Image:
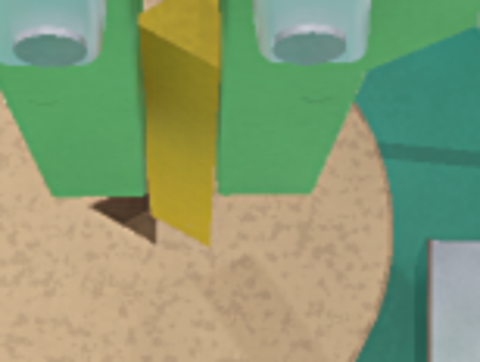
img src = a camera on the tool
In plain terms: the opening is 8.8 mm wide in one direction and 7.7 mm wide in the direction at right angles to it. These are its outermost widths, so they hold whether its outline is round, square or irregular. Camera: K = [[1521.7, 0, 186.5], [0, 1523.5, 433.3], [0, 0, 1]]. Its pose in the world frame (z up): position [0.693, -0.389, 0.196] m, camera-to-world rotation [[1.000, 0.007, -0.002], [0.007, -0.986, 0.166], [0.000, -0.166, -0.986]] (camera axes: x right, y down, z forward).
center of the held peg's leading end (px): (190, 215)
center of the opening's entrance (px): (134, 206)
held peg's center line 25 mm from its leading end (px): (189, 151)
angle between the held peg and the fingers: 6 deg
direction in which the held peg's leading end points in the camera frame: [0.00, 0.10, 1.00]
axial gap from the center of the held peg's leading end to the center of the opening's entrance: 4.3 mm
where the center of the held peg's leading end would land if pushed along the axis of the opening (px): (189, 227)
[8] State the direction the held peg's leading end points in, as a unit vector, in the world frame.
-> [0.00, 0.07, -1.00]
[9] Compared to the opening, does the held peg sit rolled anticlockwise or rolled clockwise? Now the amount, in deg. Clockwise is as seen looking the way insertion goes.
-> 1 deg anticlockwise
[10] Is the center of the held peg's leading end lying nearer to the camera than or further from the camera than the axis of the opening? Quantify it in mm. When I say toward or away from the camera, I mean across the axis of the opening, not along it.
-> 2.7 mm nearer
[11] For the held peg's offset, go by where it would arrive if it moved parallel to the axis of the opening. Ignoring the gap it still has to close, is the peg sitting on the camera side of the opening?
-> Yes
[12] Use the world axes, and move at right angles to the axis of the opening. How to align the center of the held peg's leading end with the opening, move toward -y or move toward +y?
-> +y
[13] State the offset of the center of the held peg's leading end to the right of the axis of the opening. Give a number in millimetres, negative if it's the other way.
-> 6.1
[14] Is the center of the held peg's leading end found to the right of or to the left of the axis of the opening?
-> right
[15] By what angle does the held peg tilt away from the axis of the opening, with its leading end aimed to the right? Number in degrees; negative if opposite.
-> 0
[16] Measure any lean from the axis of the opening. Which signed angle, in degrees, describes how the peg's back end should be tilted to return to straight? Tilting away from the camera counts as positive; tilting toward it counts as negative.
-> +4°
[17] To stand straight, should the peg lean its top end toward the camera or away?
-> away
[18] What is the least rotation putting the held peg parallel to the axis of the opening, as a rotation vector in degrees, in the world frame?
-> [-4, 0, 0]
